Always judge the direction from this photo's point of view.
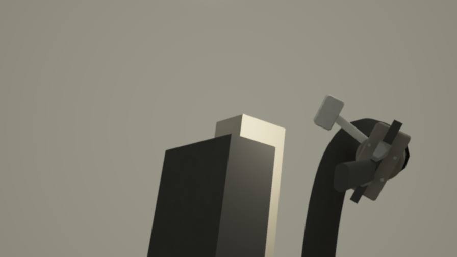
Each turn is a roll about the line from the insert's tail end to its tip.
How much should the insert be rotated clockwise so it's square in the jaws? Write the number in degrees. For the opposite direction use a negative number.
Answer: 22.5
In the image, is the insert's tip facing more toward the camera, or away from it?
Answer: Toward
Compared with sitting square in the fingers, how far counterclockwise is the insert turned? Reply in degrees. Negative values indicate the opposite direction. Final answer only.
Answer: 22.5
